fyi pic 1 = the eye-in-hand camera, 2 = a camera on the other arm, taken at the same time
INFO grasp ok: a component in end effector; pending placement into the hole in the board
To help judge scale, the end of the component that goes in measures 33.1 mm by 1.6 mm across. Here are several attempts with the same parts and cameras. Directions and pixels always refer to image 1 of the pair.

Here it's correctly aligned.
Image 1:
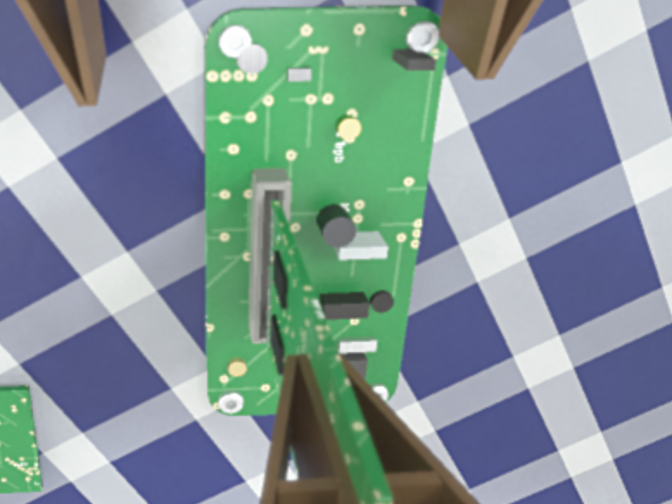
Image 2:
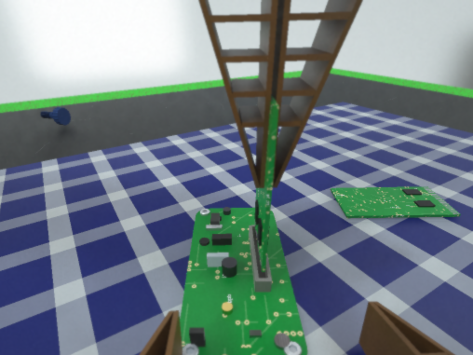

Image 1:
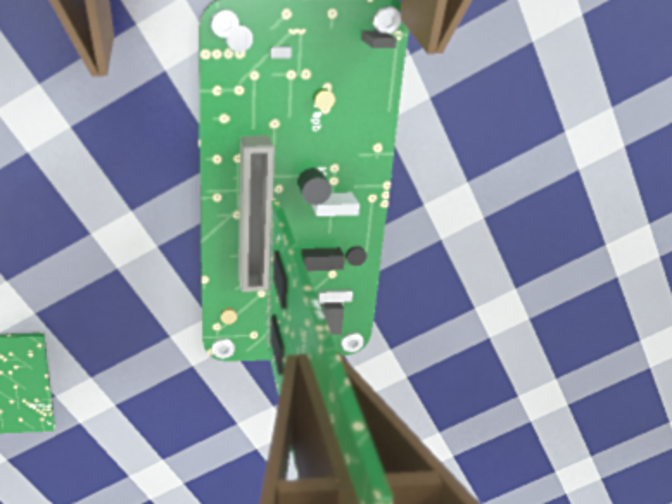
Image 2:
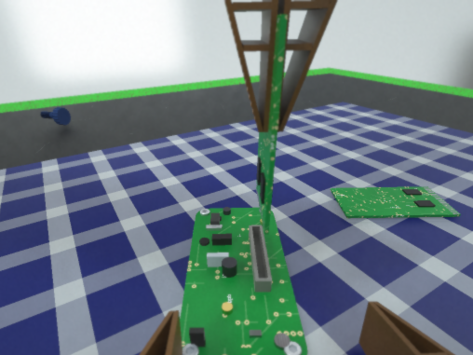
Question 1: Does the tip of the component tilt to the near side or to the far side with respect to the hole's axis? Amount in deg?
0 deg
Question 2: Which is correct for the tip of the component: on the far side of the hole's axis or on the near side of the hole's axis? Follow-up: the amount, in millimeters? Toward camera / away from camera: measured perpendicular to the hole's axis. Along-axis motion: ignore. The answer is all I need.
near side, 0.4 mm
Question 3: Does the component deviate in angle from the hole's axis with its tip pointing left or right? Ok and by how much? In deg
0 deg
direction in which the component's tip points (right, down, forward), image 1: [-0.06, -0.39, 0.92]

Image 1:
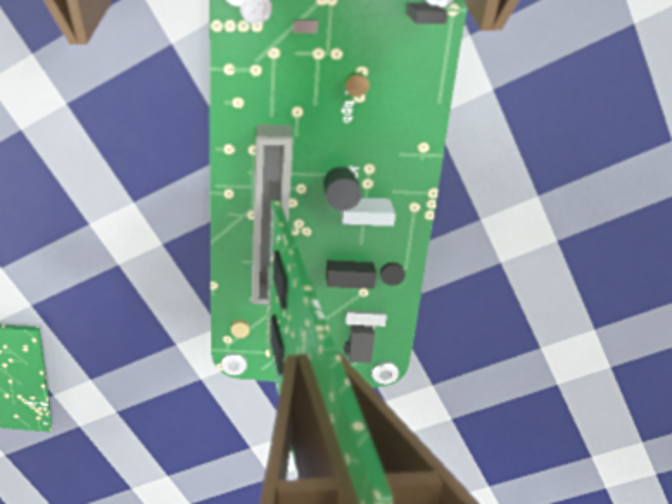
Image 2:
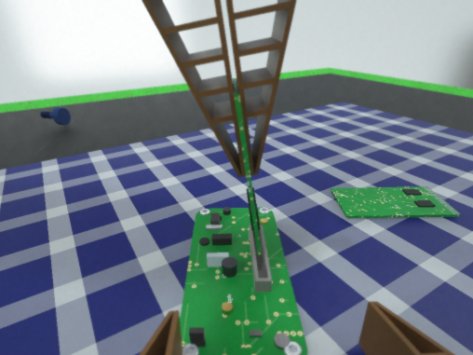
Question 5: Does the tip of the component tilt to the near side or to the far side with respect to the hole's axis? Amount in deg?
0 deg
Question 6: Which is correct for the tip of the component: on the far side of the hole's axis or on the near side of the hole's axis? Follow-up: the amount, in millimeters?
far side, 8.9 mm
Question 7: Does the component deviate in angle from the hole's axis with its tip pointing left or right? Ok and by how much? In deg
left, 9 deg
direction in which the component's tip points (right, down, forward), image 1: [-0.06, -0.39, 0.92]
